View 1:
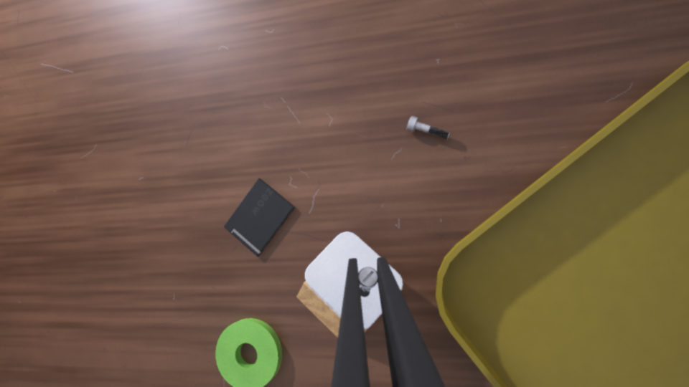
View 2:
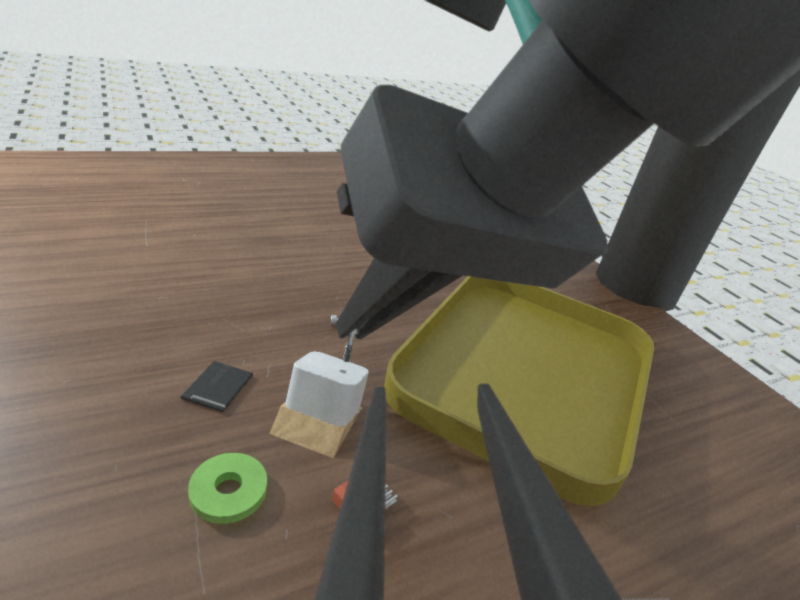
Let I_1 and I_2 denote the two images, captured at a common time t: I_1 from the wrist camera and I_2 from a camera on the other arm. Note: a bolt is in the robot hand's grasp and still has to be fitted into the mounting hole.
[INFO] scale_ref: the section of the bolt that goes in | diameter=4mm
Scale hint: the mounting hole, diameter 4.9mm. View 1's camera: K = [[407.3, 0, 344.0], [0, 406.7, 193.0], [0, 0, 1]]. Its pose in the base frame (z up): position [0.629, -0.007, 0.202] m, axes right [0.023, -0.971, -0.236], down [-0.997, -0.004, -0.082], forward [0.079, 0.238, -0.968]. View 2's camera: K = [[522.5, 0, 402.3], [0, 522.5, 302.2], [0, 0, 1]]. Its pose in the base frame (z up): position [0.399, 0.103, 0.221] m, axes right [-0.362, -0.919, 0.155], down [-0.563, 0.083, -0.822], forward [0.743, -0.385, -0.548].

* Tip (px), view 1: [366, 287]
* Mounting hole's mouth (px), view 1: [364, 291]
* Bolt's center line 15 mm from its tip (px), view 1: [367, 279]
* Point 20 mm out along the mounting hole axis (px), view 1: [366, 285]
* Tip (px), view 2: [346, 361]
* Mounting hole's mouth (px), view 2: [343, 371]
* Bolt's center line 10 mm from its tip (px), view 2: [349, 343]
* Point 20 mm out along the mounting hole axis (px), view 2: [351, 337]
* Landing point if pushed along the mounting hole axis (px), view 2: [343, 370]
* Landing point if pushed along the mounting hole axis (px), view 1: [365, 289]
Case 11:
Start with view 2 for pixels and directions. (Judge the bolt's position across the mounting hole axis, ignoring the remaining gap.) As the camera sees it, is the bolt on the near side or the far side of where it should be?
the far side
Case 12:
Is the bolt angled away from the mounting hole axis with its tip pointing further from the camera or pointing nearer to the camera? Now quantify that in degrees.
Nearer, 4°
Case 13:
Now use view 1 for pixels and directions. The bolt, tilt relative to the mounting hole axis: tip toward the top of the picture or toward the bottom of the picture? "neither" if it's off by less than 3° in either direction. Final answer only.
Down
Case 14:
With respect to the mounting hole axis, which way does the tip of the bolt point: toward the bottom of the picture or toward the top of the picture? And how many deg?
Down, 4°
